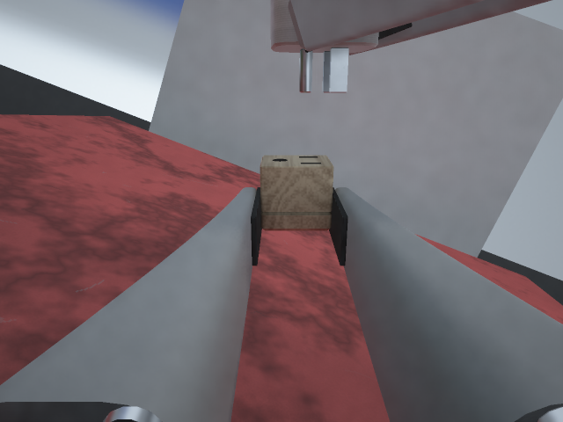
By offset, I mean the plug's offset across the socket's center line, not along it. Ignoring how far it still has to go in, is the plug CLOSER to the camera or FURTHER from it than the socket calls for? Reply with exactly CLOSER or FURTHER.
FURTHER

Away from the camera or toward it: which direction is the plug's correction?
Toward the camera.

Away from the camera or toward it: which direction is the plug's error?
Away from the camera.

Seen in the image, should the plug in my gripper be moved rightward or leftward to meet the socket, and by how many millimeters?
Leftward, 9 mm

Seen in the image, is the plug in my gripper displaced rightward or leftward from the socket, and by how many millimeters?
Rightward, 9 mm

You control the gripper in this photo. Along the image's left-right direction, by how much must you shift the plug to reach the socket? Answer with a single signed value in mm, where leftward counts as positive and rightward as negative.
+9 mm
